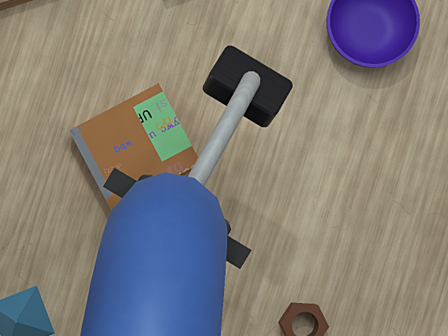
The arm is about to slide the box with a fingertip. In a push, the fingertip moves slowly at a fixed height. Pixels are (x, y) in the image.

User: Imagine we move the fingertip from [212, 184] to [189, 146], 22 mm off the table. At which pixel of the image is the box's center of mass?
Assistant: [135, 148]

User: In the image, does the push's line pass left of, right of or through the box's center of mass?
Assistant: Right of it

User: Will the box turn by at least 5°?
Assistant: Yes
